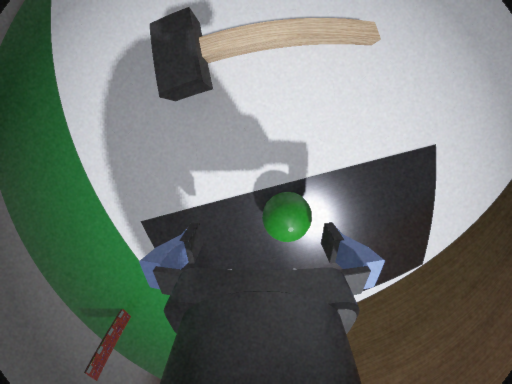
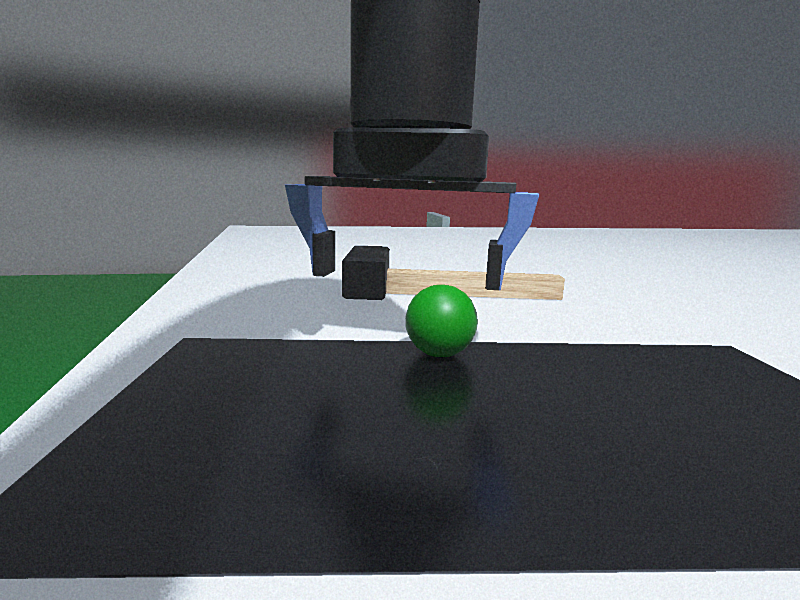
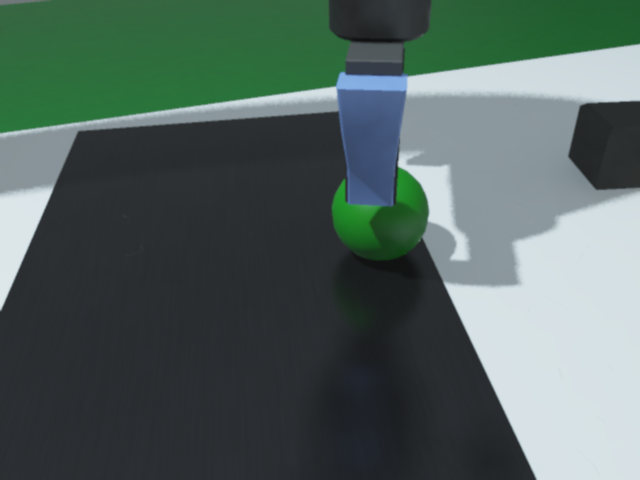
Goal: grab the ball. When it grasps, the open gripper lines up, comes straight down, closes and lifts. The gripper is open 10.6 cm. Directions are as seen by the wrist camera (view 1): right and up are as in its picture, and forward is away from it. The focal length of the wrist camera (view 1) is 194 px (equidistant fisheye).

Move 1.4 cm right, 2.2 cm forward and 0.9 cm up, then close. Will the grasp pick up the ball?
Yes.

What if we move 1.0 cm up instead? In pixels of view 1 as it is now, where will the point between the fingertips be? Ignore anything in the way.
[261, 223]

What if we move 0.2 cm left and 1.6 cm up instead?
[260, 216]

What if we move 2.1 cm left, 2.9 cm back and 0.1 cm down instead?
[233, 245]

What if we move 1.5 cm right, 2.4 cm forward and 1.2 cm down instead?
[276, 241]

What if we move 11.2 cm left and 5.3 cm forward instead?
[167, 222]

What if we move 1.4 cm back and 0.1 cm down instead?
[262, 240]

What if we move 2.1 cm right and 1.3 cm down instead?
[286, 249]

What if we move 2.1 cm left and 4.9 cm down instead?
[238, 285]
